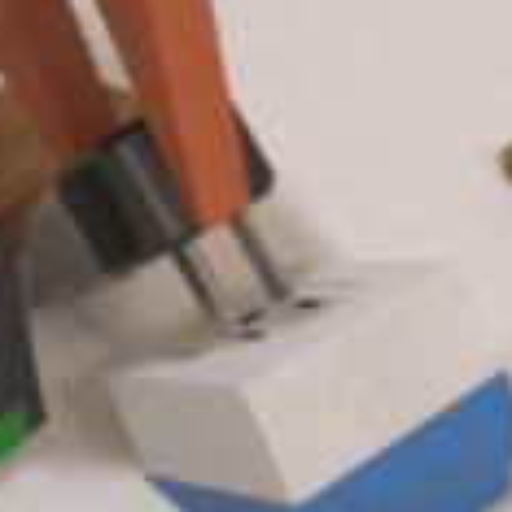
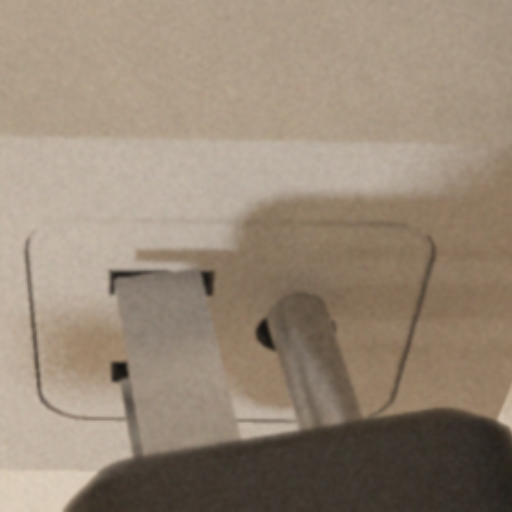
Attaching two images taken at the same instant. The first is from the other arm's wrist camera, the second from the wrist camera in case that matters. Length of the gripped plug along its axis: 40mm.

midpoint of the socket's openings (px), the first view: (264, 319)
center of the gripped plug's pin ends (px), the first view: (245, 321)
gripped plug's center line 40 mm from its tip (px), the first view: (130, 125)
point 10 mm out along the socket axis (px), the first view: (243, 269)
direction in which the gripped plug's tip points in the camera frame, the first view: [0.49, 0.86, 0.16]
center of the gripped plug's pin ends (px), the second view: (221, 318)
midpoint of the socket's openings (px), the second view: (223, 330)
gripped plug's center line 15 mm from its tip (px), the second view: (266, 492)
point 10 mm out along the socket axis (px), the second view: (227, 443)
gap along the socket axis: 2 mm
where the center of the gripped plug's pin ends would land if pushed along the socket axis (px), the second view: (221, 302)
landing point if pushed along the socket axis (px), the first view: (248, 329)
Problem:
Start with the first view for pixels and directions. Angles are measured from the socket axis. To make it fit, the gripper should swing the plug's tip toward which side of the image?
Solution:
Left
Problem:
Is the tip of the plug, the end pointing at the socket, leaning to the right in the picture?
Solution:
Yes
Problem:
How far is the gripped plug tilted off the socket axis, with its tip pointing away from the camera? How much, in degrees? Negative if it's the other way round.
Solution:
-7.8
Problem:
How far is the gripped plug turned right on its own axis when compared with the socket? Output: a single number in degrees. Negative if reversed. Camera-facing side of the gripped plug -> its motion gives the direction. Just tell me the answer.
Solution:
1.5
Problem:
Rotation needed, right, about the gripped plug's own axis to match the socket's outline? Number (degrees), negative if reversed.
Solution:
-1.5
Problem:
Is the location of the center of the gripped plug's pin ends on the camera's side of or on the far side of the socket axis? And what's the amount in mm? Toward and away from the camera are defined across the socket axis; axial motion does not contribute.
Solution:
camera's side, 2 mm
